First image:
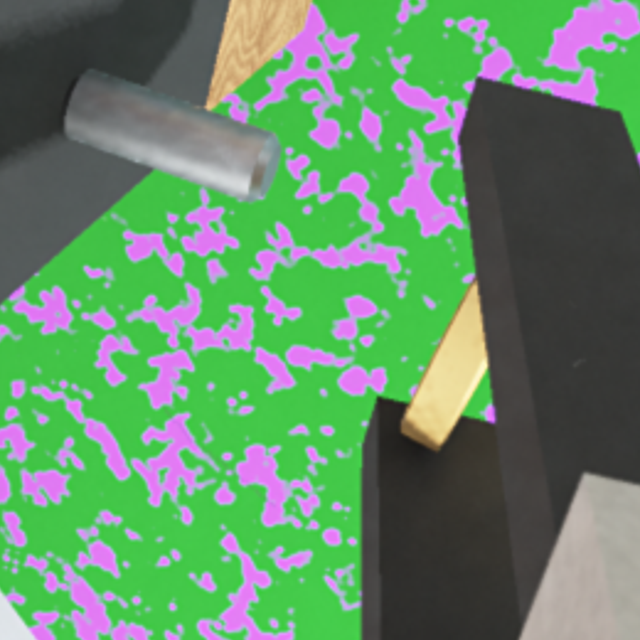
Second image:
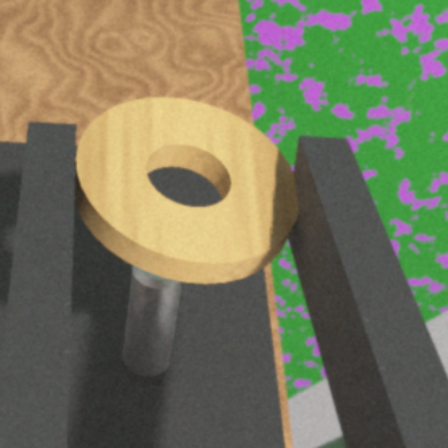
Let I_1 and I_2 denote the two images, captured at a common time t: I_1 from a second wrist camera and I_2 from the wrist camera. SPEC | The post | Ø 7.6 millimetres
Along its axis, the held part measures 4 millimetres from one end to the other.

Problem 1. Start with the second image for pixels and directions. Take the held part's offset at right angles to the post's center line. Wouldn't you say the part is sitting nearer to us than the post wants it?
Yes

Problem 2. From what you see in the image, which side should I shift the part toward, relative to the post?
The left

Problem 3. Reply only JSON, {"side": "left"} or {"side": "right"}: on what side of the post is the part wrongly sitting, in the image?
{"side": "right"}

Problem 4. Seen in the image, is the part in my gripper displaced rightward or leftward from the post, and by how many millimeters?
Rightward, 1.8 mm

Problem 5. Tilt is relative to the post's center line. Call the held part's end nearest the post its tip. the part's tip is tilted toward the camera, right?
no

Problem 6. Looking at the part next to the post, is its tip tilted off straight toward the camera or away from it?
Its tip is tilted off away from the camera.

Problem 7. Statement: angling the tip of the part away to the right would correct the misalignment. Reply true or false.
true
